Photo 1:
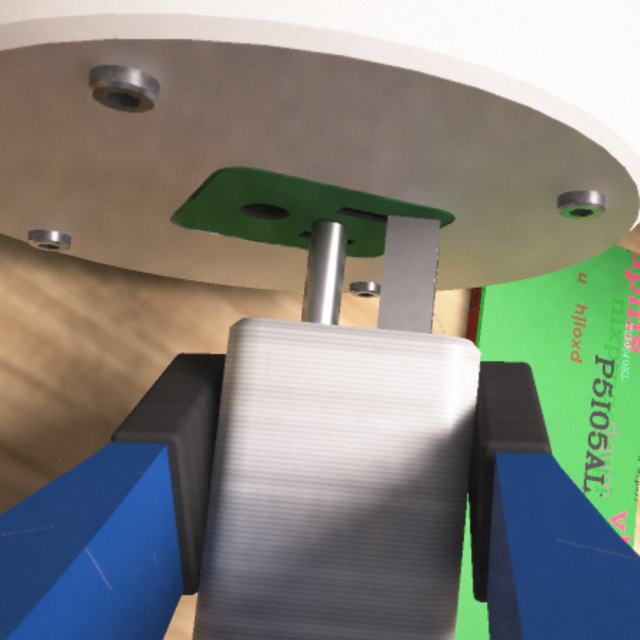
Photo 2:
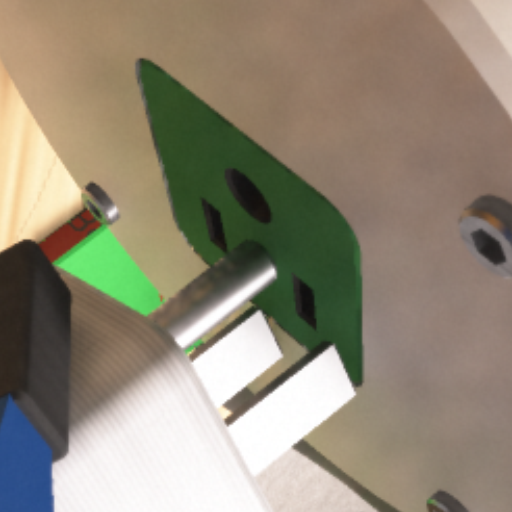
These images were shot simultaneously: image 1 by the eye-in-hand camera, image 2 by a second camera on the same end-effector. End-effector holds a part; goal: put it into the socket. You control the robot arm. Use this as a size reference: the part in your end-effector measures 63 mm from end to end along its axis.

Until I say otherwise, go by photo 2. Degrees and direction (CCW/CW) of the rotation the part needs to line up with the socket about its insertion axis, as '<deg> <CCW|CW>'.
31 CW
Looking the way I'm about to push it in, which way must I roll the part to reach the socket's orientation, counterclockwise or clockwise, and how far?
Clockwise, 31°.
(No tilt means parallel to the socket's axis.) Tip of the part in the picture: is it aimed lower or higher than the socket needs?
lower
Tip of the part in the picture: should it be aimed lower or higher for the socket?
higher
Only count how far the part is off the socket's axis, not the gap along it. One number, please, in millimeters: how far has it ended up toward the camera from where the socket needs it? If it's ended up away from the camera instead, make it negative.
-5 mm
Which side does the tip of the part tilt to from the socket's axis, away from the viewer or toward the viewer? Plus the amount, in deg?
Away, 1°
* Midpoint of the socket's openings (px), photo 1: (309, 220)
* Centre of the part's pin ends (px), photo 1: (376, 227)
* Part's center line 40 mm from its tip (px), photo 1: (343, 543)
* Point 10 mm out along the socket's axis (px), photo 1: (305, 297)
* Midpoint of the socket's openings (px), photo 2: (253, 233)
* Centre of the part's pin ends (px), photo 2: (286, 306)
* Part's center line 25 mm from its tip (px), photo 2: (85, 463)
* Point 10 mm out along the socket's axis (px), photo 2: (174, 303)
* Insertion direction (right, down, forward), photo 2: [0.75, -0.66, 0.07]
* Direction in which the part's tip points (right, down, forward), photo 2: [0.78, -0.62, 0.10]
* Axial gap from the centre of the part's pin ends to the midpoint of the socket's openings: 1 mm
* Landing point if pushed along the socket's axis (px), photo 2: (291, 302)
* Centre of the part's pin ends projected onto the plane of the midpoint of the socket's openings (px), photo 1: (376, 222)
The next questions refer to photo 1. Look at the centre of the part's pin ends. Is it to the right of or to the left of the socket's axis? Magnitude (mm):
Right, 8 mm
